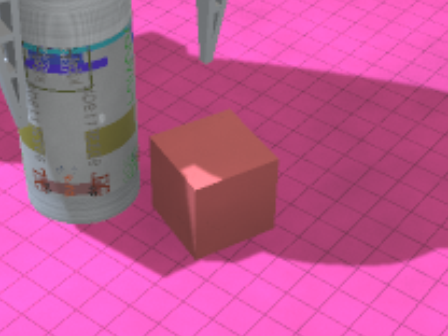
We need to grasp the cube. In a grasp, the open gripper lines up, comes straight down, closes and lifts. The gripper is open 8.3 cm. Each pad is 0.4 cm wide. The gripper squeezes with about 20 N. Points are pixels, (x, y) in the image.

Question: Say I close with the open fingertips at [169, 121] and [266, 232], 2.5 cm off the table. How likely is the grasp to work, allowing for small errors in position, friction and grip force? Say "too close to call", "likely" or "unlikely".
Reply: likely
